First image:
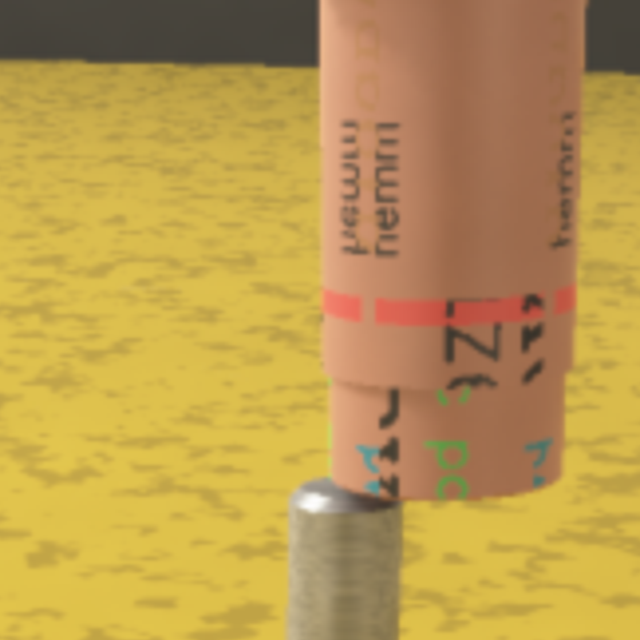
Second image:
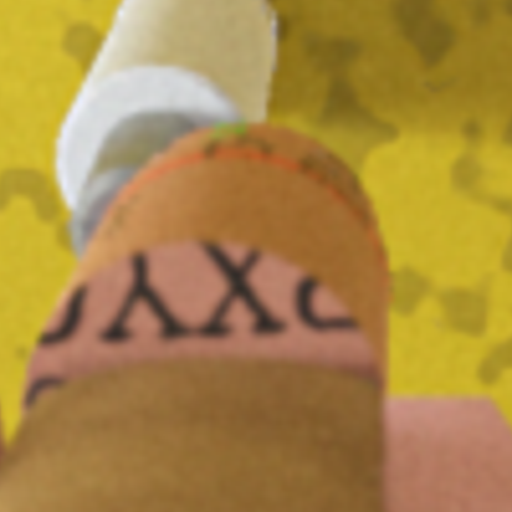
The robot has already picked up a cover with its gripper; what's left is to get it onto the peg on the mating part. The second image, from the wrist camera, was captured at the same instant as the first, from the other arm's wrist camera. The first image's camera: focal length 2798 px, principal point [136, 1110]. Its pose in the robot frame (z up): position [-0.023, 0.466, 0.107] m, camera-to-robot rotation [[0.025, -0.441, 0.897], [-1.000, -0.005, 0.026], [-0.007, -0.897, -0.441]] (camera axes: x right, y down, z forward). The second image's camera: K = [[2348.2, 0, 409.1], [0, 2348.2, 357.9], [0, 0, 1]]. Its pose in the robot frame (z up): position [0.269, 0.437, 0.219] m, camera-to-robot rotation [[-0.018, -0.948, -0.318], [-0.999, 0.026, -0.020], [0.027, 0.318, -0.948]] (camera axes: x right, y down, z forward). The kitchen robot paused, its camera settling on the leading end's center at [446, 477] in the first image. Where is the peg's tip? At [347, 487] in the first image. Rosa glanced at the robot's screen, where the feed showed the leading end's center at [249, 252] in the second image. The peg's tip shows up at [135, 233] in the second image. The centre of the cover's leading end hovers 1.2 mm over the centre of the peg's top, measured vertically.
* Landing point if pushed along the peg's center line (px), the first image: [445, 491]
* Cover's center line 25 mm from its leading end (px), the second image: [224, 345]
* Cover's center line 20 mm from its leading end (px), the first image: [449, 237]
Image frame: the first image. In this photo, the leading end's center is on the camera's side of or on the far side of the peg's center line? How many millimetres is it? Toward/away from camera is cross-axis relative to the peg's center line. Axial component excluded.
0.8 mm to the camera's side
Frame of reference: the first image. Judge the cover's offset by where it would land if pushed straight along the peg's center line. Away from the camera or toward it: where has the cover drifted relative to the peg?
Toward it
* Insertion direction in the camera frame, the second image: [-0.03, -0.32, 0.95]
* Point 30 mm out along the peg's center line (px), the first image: [356, 126]
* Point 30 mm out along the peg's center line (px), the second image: [96, 360]
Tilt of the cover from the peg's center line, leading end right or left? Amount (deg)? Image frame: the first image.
2° right
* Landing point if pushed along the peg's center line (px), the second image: [249, 248]
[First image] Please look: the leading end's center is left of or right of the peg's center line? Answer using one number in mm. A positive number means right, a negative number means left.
8.6
